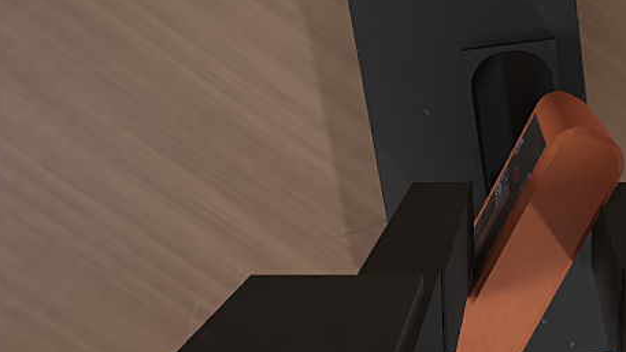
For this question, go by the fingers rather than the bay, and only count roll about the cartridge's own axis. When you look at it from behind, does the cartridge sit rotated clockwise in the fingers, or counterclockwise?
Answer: clockwise
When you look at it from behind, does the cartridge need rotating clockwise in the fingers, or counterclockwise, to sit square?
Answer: counterclockwise
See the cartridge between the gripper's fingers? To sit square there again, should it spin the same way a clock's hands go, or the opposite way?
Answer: It should spin the opposite way to a clock's hands, by 28°.
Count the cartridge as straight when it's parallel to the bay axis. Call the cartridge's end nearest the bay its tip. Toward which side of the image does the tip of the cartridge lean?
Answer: Left
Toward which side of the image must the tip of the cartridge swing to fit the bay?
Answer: Right
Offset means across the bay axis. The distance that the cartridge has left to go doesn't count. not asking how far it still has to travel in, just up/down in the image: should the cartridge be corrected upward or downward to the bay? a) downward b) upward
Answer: b
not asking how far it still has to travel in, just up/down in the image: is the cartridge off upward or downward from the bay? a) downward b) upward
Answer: a
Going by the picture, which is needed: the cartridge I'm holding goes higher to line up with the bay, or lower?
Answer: higher
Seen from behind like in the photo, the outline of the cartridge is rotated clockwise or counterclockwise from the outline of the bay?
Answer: clockwise
